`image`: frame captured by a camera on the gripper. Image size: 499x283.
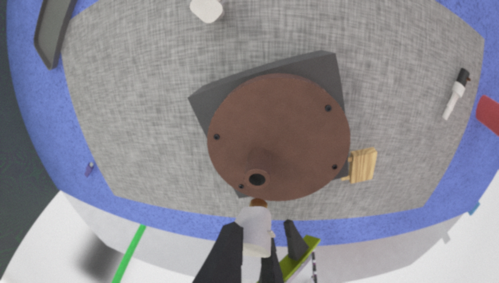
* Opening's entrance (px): (257, 179)
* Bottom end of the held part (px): (259, 203)
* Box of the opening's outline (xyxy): [248, 173, 265, 185]
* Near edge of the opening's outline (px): (257, 173)
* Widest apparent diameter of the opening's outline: 17 px
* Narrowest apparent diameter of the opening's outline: 12 px
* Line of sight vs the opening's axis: 43°
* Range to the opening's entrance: 12.4 cm
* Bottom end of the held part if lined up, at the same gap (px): (255, 198)
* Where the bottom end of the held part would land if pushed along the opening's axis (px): (260, 184)
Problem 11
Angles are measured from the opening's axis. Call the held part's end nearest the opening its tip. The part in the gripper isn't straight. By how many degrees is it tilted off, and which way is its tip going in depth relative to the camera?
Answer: 5°, tip toward the camera
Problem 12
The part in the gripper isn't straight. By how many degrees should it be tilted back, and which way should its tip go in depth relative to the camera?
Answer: 5°, tip away from the camera
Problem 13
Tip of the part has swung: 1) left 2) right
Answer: 2
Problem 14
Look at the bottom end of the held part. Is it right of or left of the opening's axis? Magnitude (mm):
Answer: 2.7 mm right
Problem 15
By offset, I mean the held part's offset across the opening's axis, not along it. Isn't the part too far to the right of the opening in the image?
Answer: Yes
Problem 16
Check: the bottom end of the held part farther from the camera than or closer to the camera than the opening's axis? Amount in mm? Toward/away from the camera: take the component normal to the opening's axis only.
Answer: 4.0 mm farther
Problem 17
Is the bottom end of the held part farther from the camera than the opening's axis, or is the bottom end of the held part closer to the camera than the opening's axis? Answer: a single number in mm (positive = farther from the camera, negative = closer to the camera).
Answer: 4.0
